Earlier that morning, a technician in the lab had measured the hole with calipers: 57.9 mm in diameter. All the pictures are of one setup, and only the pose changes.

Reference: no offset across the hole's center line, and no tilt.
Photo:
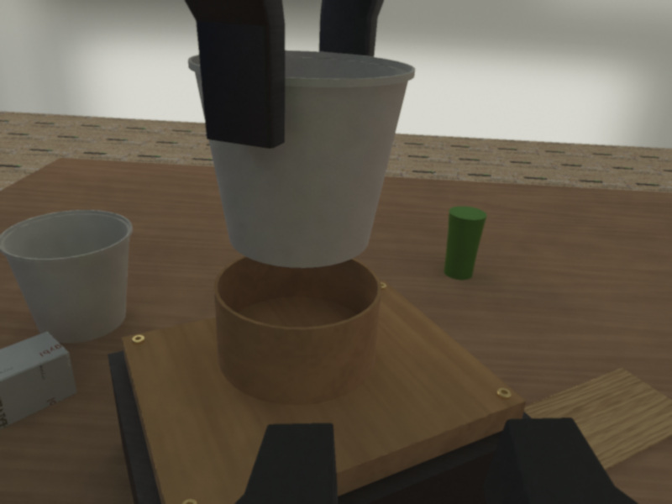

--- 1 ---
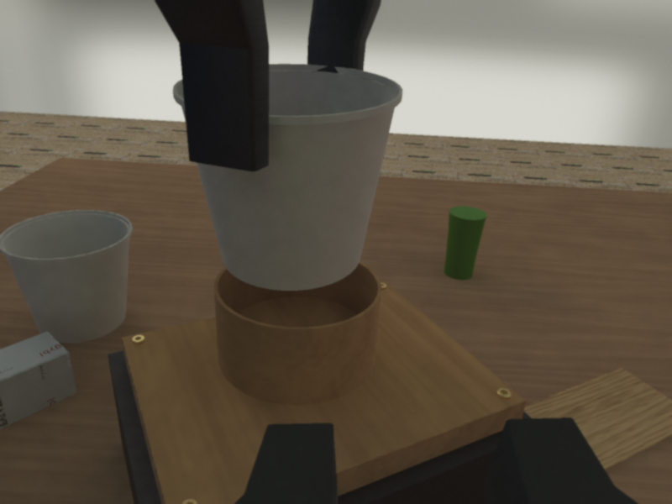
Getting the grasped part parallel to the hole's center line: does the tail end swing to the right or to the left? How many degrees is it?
Right, 1°
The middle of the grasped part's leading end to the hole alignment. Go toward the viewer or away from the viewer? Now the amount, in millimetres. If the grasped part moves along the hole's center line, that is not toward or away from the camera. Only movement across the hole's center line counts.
Away, 0.7 mm
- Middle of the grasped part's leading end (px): [292, 252]

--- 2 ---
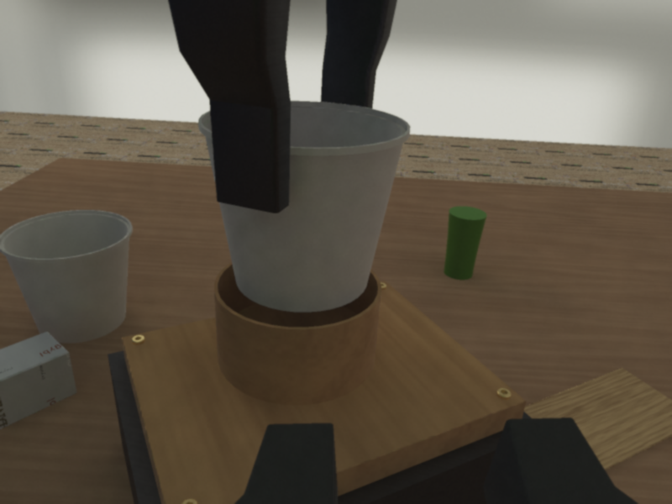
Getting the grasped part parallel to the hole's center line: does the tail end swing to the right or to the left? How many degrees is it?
0°
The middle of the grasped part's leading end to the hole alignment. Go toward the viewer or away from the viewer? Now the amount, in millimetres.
Toward, 3.9 mm
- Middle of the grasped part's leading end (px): [302, 276]

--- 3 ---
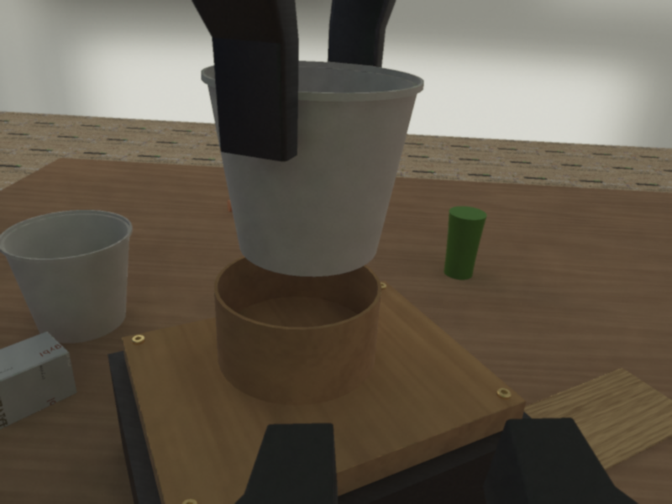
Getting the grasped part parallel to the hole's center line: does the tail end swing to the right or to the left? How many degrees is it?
0°
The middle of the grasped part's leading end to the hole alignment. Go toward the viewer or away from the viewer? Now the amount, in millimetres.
Toward, 0.9 mm
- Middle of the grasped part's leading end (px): [308, 243]

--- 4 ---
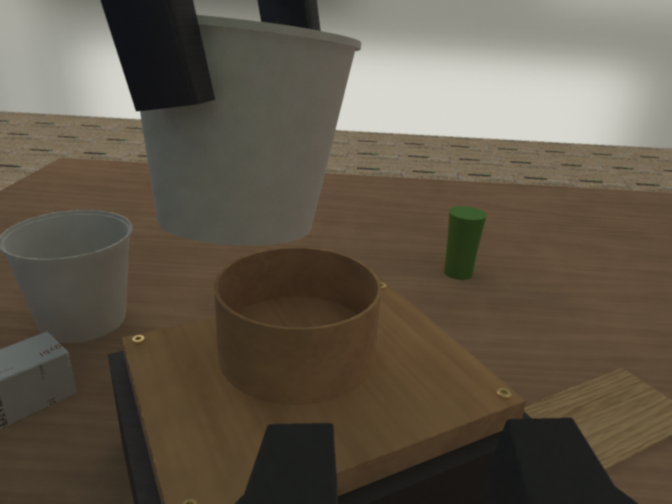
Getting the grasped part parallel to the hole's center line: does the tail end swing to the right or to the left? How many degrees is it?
Left, 4°
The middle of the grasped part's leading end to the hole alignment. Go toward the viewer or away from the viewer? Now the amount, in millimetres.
Away, 9.5 mm
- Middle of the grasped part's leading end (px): [236, 222]

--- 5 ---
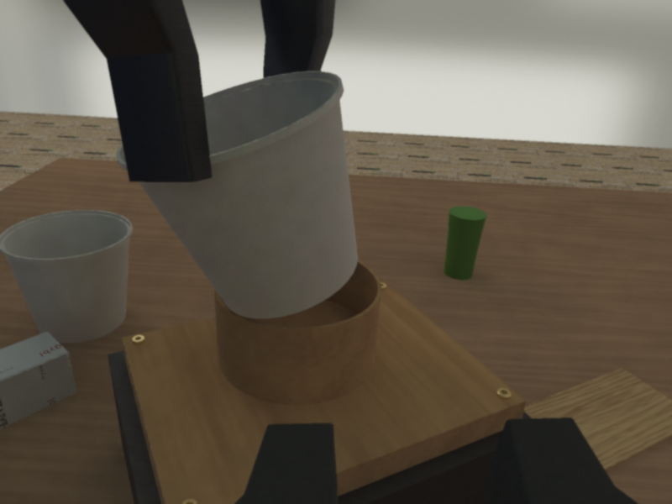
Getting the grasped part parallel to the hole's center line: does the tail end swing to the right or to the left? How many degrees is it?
Right, 18°
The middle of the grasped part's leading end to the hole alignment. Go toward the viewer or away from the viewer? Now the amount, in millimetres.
Away, 7.2 mm
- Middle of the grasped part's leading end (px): [289, 271]

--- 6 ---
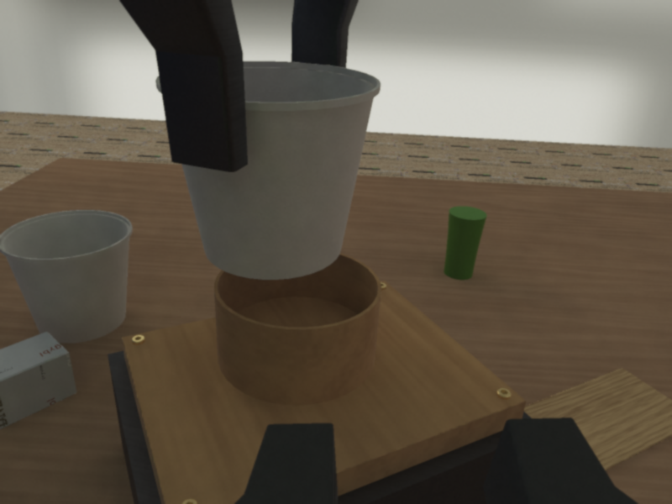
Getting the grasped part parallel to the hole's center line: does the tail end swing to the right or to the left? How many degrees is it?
Right, 1°
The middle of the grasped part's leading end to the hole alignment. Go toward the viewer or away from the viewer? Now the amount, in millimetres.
Toward, 3.3 mm
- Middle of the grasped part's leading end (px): [273, 244]
